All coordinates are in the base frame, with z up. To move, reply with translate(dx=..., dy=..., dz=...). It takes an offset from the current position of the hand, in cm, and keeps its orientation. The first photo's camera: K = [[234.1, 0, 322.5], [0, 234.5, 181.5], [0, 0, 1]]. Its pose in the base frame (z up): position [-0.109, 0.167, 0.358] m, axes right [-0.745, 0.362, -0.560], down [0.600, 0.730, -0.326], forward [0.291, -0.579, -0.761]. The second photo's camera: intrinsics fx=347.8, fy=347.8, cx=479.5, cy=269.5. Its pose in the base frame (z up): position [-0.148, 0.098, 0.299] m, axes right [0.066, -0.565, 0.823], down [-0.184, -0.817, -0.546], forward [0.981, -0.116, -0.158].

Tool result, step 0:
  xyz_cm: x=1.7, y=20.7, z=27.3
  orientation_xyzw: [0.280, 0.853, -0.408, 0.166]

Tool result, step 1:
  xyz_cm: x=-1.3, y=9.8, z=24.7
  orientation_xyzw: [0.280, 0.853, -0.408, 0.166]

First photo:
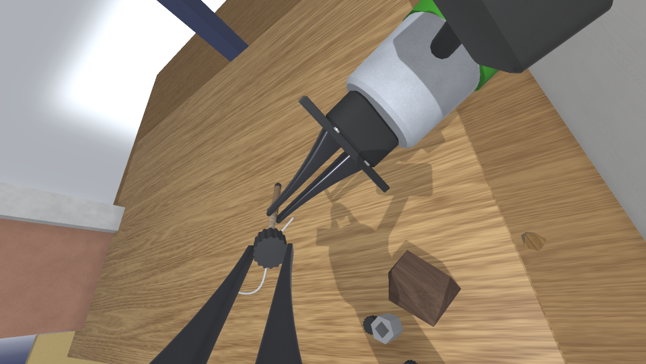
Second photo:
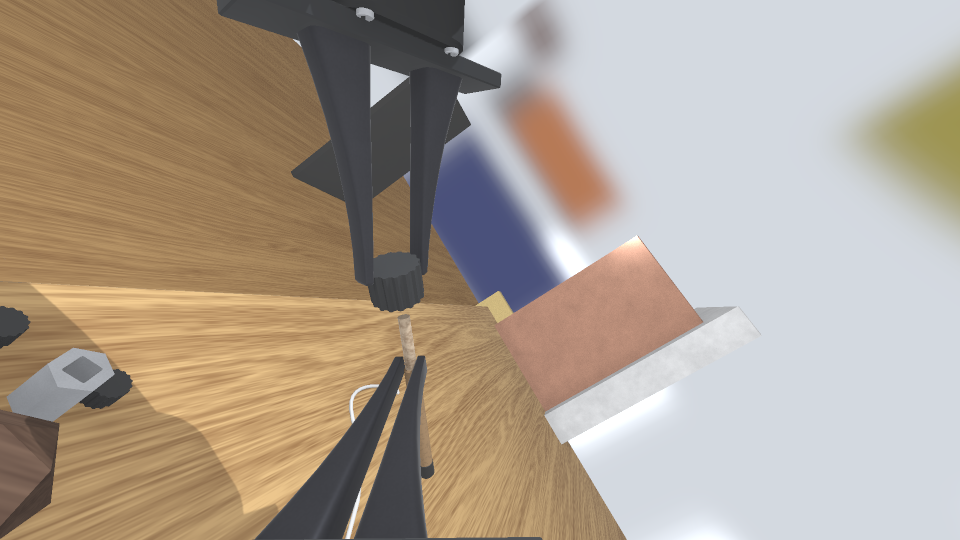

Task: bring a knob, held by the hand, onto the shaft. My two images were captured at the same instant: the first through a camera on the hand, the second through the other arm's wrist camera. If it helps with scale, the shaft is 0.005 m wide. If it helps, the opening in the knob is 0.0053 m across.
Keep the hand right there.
translate(dx=0.0, dy=0.0, dz=0.0)
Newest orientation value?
[0.280, 0.853, -0.408, 0.166]
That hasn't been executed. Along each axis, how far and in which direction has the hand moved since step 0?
x=-3.0, y=-10.9, z=-2.6
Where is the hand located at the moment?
x=-1.3, y=9.8, z=24.7
